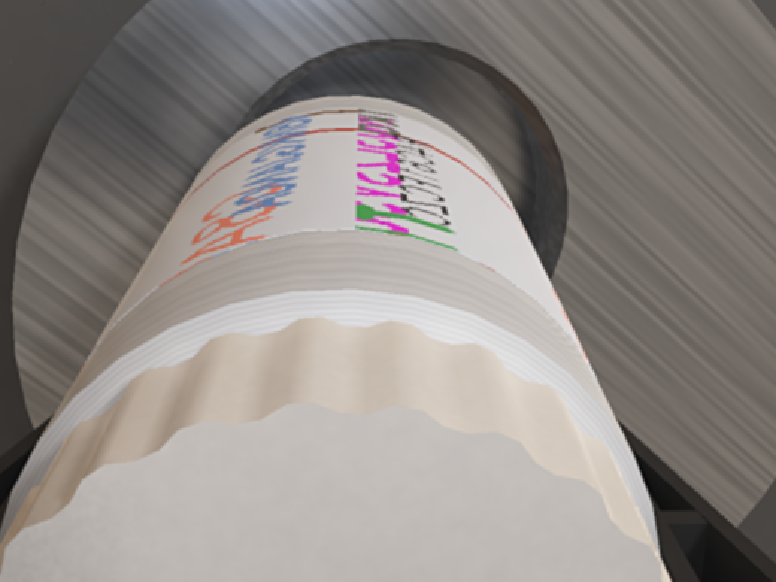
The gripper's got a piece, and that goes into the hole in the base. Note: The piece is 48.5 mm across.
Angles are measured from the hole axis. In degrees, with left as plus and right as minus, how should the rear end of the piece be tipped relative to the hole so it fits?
-5.5°
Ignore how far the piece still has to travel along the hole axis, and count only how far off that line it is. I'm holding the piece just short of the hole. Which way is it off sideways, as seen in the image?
Left.
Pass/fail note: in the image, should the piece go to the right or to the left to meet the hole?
To the right
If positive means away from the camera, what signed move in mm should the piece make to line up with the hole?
-0.6 mm
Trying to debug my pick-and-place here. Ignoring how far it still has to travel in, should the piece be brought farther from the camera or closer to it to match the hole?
Closer
